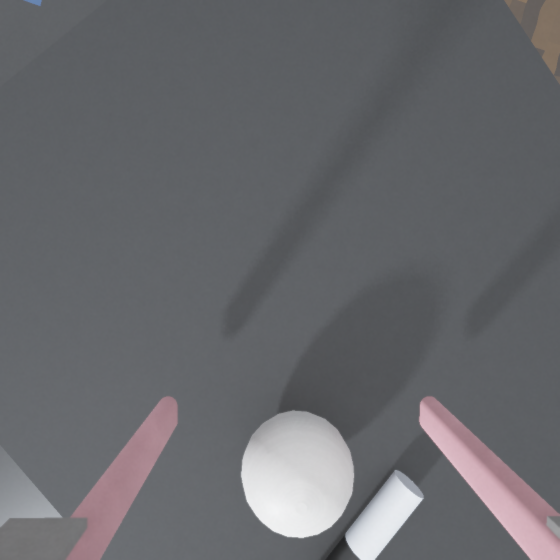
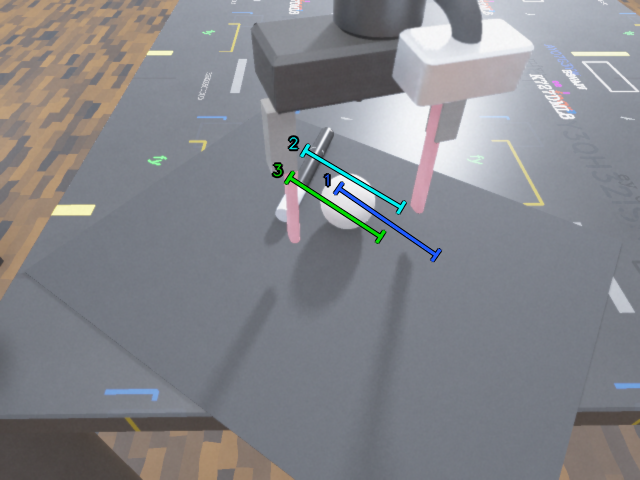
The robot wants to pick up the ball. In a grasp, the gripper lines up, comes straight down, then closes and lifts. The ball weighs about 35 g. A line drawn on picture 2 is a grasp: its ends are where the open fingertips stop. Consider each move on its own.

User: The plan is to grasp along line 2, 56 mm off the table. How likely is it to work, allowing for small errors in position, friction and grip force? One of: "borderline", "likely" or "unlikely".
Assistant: unlikely

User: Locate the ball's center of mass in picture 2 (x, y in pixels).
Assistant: [347, 201]

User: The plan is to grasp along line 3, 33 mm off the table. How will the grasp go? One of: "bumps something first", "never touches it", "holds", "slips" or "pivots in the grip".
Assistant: slips
